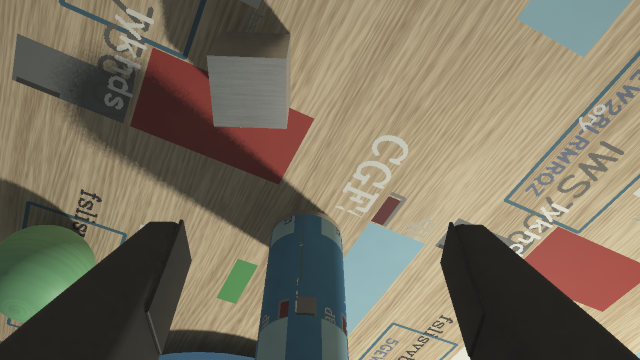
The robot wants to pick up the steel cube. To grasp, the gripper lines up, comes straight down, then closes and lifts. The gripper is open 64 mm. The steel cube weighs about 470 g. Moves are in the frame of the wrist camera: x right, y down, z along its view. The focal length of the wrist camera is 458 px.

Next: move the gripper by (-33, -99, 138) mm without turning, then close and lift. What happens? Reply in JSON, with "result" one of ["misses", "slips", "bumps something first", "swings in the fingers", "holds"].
{"result": "holds"}
